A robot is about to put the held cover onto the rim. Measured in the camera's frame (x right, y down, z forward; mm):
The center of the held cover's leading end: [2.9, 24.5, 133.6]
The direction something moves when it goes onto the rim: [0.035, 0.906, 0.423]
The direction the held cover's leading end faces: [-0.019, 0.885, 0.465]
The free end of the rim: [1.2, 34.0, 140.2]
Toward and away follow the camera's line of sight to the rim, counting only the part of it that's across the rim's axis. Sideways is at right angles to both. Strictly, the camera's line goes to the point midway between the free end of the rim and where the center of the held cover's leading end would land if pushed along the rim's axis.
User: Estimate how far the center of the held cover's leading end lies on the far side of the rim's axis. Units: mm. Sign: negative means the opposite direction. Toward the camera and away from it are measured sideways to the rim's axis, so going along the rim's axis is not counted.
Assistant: -1.9
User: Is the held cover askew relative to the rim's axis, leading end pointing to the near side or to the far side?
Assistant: far side
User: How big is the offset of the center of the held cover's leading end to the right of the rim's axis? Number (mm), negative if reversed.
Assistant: 2.1
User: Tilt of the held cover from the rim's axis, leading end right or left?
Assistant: left
